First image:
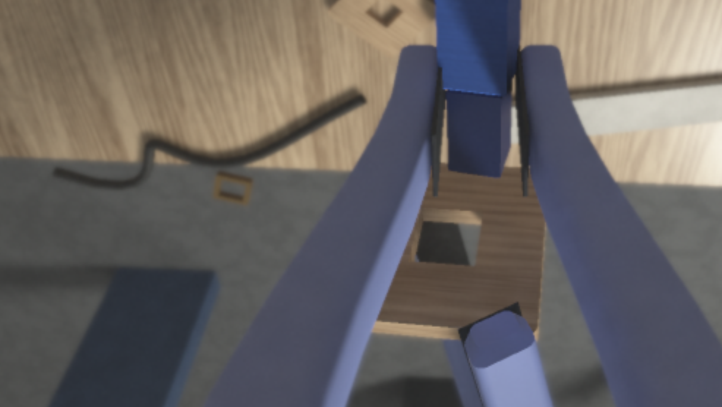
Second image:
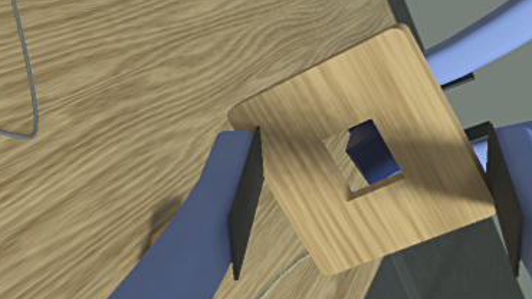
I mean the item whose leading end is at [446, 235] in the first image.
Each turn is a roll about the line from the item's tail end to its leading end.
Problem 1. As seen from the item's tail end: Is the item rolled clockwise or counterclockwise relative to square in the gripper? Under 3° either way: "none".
counterclockwise
